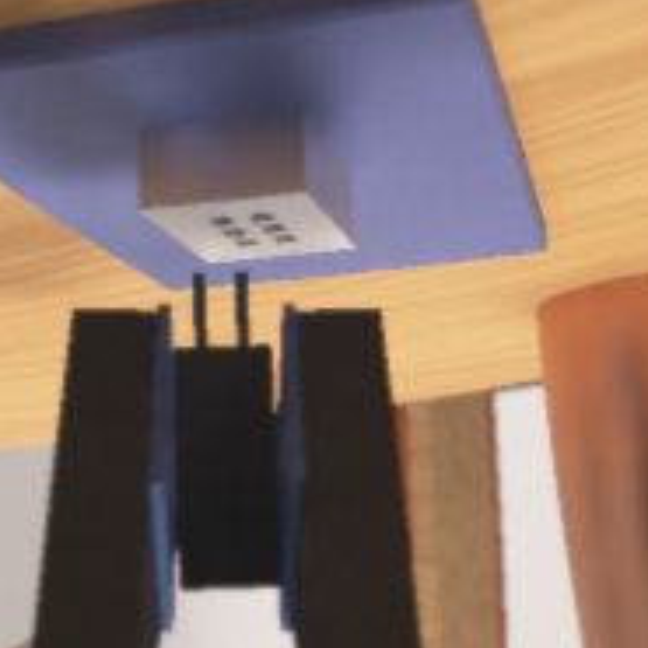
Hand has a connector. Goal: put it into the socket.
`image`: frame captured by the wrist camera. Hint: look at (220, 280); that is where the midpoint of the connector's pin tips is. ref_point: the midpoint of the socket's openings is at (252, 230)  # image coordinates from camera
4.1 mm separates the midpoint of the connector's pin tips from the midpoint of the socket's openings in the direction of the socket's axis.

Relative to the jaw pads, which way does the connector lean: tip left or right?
Left
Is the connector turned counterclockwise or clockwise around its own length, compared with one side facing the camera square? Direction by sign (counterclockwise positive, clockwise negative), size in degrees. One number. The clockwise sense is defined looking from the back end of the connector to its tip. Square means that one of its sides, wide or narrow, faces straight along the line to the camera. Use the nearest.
0
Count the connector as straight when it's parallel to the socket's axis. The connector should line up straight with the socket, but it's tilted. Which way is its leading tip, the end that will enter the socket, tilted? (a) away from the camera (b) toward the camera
b
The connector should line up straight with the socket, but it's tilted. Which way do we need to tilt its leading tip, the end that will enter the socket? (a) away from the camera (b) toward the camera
a
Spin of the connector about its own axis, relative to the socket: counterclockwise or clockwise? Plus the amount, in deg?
18 deg clockwise
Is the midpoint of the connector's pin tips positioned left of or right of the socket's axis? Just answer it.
Left
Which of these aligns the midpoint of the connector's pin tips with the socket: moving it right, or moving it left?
Right
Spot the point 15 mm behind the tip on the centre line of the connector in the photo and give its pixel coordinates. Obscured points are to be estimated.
(226, 456)
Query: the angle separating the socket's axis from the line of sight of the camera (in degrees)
74
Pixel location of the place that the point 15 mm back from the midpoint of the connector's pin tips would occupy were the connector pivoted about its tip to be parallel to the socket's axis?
(221, 456)
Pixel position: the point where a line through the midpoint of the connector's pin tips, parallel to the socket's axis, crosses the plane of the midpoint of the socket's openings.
(219, 234)
